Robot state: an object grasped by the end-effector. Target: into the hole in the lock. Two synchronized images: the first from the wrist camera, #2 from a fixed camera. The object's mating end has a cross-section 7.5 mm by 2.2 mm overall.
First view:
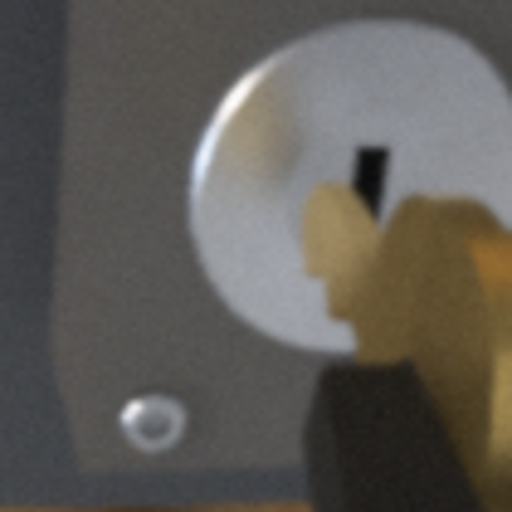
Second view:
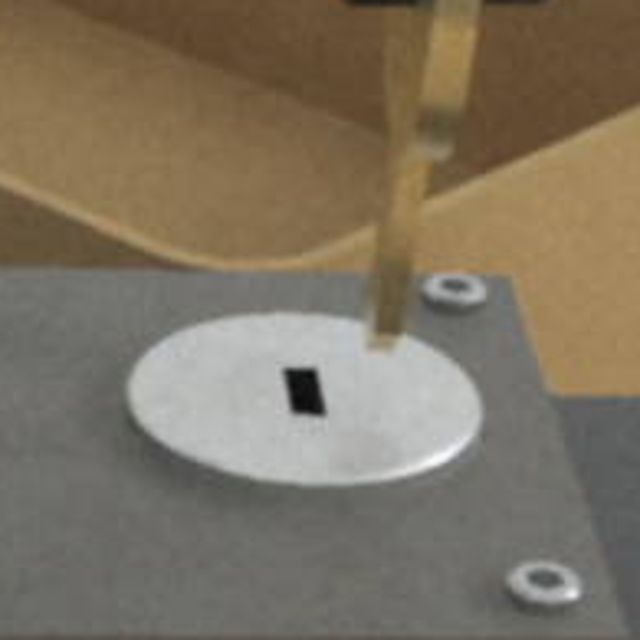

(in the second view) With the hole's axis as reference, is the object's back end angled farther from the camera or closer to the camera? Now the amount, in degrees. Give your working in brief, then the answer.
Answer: If it were straight, the object would be seen about 63° from end-on
It's seen about 60° from end-on
Its back end leans 63 - 60 = 3° closer to the camera, so its tip points farther from the camera
So: 3° closer

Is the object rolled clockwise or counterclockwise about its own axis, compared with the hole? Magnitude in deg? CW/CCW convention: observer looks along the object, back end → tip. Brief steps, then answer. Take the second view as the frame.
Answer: Across its tip, its midline runs from [364, 343] to [391, 345]
Matched to the hole, that would run from [364, 343] to [391, 344]
So it's rolled about 1° clockwise
So: 1° clockwise

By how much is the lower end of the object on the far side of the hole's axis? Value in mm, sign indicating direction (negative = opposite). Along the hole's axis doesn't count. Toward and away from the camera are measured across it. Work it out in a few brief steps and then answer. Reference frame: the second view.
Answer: The second view: tip at [378, 344], hole at [304, 392]
The first view: tip at [317, 216], hole at [367, 195]
Let g be the gap along the axis, d the offset away from the second view's camera, and s the offset to the right in the second view
s ≈ 5.5 mm
In the second view it looks 4.2 mm out along the axis: 0.88 g + 0.47 d - 0.01 s = 4.2
In the first view it looks -4.0 mm across the axis (right is positive): -0.76 d - 0.65 s = -4.0
Solving: g = 4.5 mm, d = 0.6 mm
So: 0.6

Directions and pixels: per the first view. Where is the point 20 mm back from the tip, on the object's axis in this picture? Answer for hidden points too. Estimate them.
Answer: [390, 333]

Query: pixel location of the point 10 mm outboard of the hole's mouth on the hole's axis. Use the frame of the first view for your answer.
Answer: [408, 251]

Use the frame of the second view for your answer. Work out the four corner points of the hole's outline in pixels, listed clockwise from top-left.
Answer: [281, 367], [317, 368], [327, 416], [291, 416]

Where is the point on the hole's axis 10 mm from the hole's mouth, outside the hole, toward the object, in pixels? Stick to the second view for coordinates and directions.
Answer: [313, 278]

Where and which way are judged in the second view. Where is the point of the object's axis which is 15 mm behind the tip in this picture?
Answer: [404, 175]

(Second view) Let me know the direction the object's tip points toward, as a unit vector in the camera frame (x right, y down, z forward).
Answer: [-0.11, 0.86, 0.50]

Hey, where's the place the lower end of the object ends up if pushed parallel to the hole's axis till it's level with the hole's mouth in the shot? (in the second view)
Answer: [373, 394]

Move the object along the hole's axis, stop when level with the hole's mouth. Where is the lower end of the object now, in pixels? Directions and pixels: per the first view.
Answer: [300, 192]
